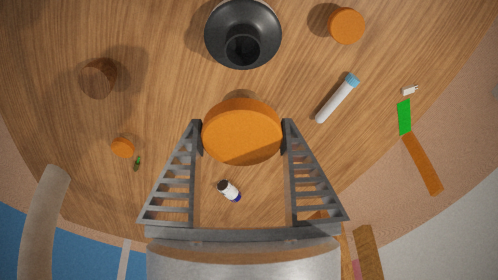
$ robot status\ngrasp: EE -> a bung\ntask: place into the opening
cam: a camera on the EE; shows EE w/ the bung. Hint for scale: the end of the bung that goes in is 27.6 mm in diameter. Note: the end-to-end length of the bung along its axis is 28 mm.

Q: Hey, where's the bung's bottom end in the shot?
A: (242, 105)
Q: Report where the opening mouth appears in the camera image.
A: (243, 51)
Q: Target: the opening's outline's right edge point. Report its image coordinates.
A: (260, 51)
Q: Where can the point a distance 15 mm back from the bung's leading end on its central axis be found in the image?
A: (241, 124)
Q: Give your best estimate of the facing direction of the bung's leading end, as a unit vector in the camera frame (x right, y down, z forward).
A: [-0.01, -0.74, 0.68]
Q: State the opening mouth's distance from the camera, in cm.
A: 19.0 cm
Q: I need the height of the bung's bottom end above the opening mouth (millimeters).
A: 73.8
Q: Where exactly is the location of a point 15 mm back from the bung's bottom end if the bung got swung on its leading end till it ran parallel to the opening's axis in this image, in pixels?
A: (242, 124)
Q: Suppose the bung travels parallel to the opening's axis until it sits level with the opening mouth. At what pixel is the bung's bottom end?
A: (241, 51)
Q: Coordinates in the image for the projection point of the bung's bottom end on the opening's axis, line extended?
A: (244, 106)
